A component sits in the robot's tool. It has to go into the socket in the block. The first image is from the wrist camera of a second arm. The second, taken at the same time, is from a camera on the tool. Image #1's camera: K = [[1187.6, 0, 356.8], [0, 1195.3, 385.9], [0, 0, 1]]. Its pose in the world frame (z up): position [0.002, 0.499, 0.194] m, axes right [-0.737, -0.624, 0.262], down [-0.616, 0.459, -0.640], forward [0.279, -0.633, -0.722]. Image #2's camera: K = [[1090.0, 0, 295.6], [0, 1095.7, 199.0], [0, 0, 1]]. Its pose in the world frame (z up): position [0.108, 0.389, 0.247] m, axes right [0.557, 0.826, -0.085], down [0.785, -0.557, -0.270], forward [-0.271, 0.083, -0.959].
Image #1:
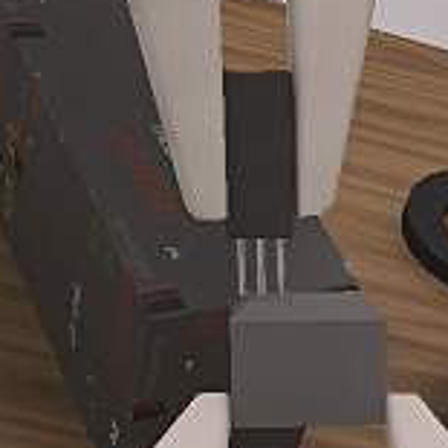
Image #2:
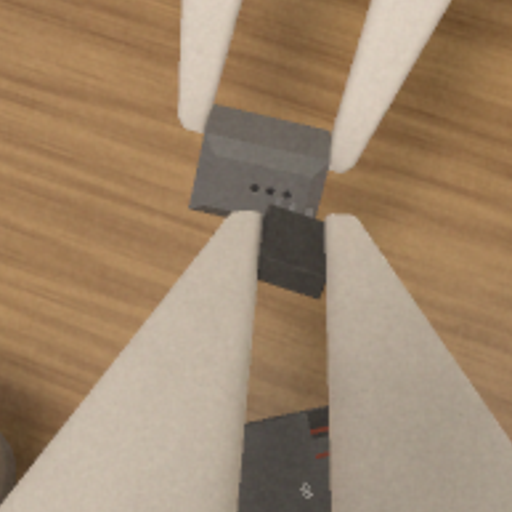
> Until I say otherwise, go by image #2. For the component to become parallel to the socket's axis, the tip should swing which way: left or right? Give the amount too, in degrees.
1° right
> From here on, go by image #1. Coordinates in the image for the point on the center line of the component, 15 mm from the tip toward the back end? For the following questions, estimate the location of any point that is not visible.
(258, 178)
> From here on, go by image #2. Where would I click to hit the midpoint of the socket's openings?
(270, 192)
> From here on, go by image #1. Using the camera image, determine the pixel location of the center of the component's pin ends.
(261, 294)
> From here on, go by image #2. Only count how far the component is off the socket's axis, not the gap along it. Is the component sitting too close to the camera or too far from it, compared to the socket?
Too far
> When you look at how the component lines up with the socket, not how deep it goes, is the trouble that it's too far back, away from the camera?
Yes
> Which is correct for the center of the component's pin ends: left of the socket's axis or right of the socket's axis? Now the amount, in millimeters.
3.6 mm right
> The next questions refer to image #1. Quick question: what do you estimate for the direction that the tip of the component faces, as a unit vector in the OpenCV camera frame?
[0.00, 0.96, 0.28]
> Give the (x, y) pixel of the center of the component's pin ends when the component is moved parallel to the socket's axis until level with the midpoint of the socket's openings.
(261, 295)
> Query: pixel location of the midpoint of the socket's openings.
(290, 296)
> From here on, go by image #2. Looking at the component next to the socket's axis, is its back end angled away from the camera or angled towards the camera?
towards
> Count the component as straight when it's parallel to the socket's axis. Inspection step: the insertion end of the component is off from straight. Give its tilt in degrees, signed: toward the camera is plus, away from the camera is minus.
-4°
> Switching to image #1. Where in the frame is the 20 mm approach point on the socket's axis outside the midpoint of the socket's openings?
(288, 140)
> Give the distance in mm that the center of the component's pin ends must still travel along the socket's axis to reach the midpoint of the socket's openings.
0.2 mm
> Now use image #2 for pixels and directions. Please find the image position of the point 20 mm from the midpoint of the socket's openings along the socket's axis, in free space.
(263, 250)
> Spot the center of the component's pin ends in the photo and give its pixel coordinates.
(292, 205)
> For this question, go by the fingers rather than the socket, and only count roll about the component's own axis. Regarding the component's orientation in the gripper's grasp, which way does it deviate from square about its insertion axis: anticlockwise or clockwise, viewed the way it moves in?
Clockwise
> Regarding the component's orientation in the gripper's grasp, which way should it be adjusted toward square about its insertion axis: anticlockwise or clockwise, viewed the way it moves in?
Anticlockwise
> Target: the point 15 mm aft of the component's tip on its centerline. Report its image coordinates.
(292, 241)
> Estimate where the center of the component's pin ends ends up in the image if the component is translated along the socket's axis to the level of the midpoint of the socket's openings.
(293, 204)
